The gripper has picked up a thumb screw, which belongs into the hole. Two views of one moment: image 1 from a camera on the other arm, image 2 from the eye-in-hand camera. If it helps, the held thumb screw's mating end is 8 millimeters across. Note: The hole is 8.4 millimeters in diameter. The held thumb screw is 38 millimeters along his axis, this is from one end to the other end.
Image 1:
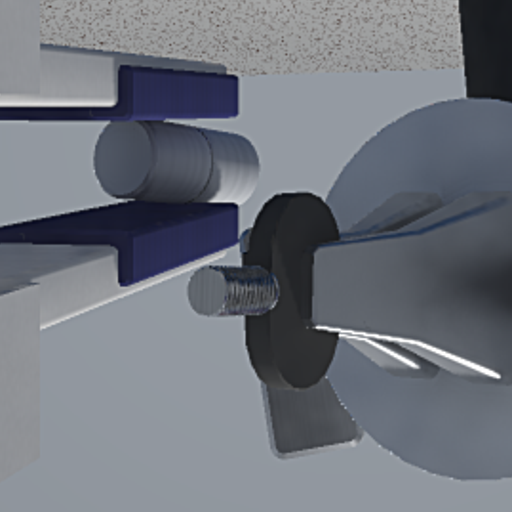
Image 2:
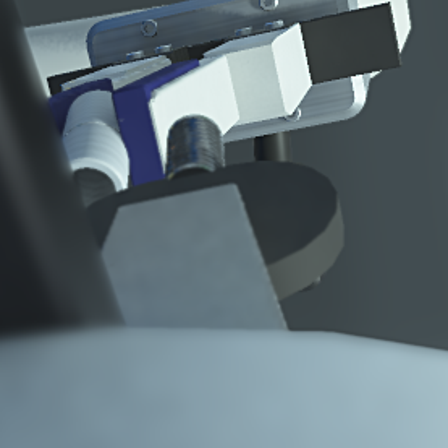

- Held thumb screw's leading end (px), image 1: (206, 291)

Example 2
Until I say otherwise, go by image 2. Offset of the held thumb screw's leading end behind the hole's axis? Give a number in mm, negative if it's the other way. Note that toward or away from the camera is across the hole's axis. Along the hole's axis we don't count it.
-13.2

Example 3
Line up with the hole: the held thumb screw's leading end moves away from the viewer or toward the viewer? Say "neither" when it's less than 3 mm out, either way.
Away
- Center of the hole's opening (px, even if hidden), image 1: (230, 170)
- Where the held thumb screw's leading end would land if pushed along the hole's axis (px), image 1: (185, 291)
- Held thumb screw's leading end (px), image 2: (195, 138)
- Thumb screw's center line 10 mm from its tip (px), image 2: (194, 173)
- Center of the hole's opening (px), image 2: (88, 192)
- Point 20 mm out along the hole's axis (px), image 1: (304, 180)
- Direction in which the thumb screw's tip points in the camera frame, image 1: [-0.50, -0.12, -0.86]
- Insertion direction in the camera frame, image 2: [0.00, -0.49, 0.87]
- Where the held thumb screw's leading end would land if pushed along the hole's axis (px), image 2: (194, 121)
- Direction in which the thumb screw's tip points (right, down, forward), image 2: [0.01, -0.47, 0.88]
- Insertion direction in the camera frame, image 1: [-0.52, -0.12, -0.85]
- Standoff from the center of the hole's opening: 5.1 mm
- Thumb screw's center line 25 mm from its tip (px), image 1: (292, 290)

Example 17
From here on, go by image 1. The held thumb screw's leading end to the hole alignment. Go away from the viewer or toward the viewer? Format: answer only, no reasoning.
Toward

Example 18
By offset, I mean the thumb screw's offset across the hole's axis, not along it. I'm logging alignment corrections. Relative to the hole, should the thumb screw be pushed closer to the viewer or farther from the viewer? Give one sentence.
It should be pushed closer to the viewer.
